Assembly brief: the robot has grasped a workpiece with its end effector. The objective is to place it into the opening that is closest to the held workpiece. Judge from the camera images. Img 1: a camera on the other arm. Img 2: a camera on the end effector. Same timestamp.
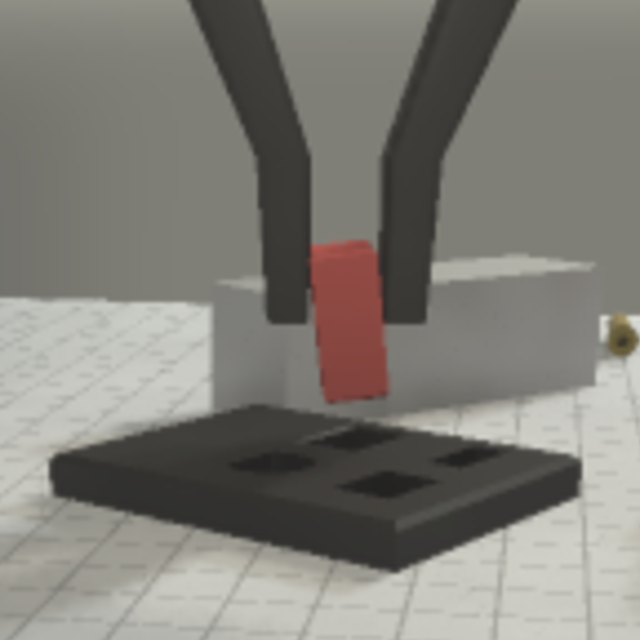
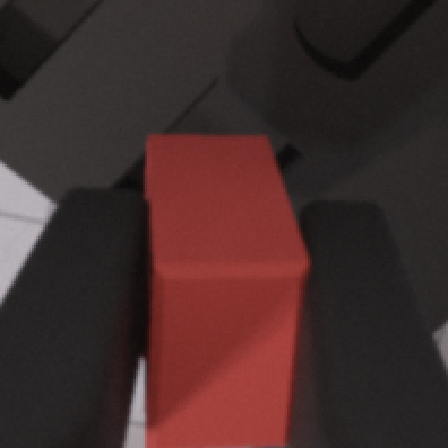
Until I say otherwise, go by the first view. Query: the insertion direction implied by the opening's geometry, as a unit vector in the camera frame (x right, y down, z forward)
[0.00, 0.95, 0.31]
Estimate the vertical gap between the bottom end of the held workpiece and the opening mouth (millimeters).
8.5 mm
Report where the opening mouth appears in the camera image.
(353, 437)
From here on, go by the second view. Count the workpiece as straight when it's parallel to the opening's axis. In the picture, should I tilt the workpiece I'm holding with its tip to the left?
No
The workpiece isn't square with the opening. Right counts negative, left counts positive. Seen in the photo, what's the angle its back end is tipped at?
-7°
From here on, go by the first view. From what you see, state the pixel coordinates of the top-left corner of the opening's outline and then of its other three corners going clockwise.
(298, 440), (353, 425), (407, 434), (353, 450)
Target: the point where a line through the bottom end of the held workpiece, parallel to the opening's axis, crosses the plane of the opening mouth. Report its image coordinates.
(353, 437)
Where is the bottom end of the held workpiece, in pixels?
(354, 392)
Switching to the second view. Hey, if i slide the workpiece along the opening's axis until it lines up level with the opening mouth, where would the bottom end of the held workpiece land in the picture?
(206, 173)
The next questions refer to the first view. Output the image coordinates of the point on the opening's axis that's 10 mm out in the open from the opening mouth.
(354, 384)
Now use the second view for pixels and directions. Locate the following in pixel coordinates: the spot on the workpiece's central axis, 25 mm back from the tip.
(224, 350)
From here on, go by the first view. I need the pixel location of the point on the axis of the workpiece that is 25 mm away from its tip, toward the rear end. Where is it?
(341, 257)
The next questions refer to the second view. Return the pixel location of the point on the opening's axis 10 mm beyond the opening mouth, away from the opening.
(202, 214)
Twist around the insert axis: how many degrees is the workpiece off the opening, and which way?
39°, counterclockwise
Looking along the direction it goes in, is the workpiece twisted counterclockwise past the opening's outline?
Yes.
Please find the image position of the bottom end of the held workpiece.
(202, 208)
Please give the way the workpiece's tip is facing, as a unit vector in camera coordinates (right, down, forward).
[-0.19, -0.29, 0.94]
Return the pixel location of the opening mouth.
(206, 173)
